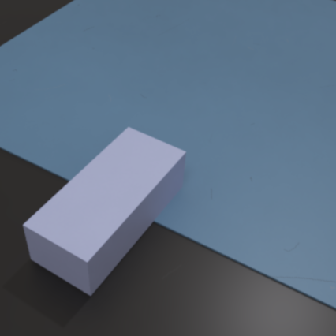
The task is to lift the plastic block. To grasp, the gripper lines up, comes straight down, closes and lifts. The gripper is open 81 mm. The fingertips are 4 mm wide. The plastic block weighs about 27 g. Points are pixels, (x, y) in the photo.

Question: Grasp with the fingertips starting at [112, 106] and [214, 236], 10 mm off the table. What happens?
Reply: It slips out as the fingers close.
